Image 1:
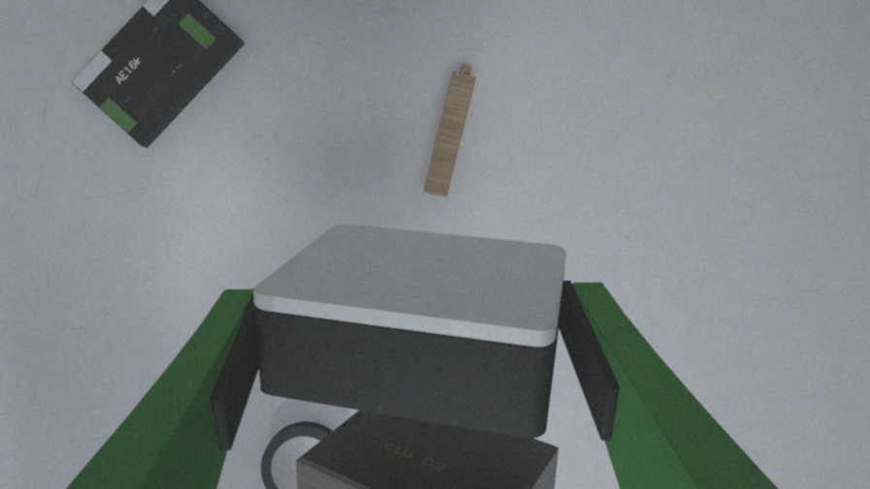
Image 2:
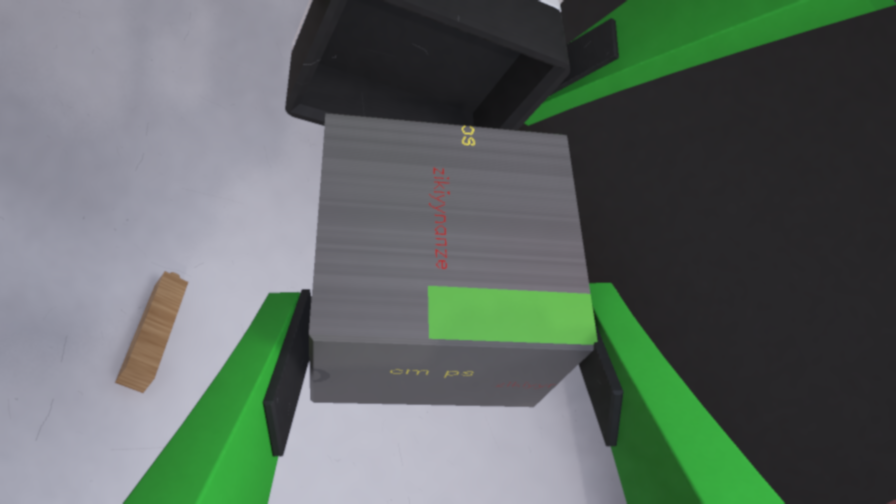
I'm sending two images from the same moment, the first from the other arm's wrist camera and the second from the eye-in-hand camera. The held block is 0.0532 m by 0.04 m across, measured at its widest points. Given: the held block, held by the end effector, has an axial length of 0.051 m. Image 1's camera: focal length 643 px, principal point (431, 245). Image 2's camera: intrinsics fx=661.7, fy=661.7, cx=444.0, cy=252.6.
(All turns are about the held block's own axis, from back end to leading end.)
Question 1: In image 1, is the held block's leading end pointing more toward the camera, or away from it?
toward
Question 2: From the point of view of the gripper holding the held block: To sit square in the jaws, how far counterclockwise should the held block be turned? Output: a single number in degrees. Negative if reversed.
+10
